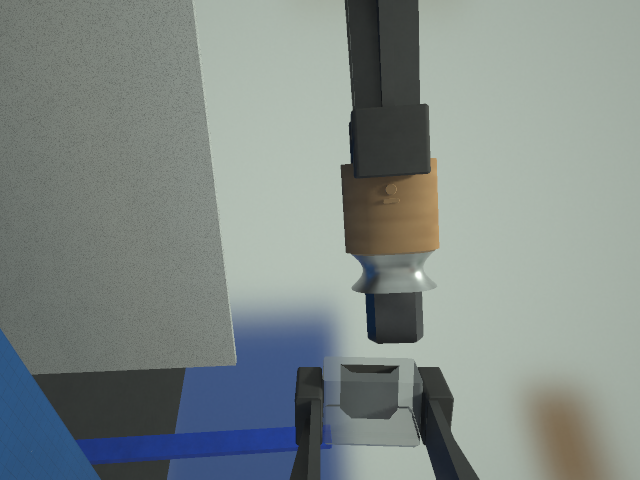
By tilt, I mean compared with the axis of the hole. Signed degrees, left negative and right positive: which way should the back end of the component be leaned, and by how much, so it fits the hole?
+4°
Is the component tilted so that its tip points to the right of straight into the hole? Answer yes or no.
yes
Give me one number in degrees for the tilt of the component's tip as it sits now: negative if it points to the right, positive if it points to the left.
-4°
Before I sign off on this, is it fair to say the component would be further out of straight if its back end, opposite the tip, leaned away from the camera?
Yes
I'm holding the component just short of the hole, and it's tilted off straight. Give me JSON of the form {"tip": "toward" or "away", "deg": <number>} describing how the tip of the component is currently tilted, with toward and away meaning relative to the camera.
{"tip": "toward", "deg": 2}
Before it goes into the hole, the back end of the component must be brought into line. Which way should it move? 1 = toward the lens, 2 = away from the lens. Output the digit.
1
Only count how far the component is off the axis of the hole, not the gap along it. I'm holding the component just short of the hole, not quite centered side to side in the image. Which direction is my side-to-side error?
Rightward.
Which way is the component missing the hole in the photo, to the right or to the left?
It's missing it to the right.
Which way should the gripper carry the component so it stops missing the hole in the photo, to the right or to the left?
It should carry it to the left.
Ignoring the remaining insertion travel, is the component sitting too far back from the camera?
No.
